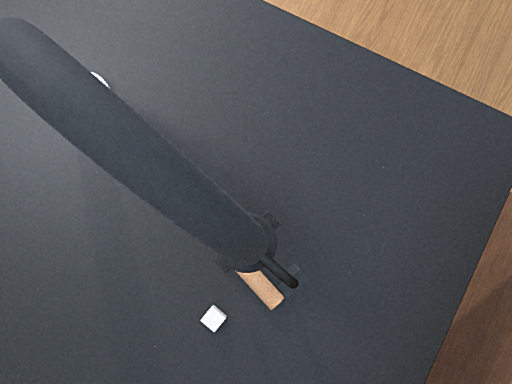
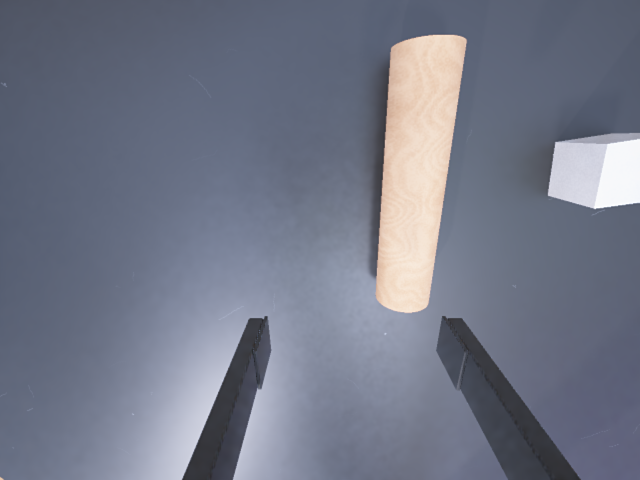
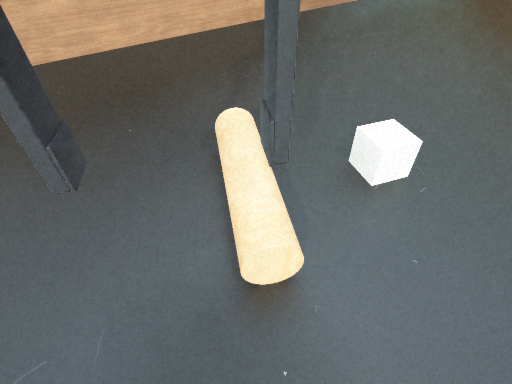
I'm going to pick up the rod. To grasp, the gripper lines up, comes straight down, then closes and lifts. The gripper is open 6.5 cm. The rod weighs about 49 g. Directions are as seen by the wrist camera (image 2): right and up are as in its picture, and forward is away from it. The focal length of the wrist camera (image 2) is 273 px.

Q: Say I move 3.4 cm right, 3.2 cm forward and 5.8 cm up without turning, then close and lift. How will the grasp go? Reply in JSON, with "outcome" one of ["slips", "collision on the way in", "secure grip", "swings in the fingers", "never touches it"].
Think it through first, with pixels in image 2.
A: Open fingertips: (347, 196) and (477, 194)
Their height above the table: 1.3 cm
Way in: clear.
The fingers overlap it by 1.6 cm from their tips.
Width at the pads: 2.8 cm
Once gripped, the pads press on it head-on.
Weight: about 49 g
Center of mass: (412, 192), 0.2 cm horizontally from the middle of where it's gripped
The pads can hold that.
Answer: {"outcome": "secure grip"}

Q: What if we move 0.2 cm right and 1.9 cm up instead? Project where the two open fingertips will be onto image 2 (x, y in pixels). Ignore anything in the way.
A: (276, 285) and (445, 284)

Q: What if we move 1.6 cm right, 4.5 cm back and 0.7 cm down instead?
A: (306, 432) and (605, 435)

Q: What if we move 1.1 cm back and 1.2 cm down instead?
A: (264, 377) and (452, 378)

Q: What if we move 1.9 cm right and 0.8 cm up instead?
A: (319, 311) and (489, 311)
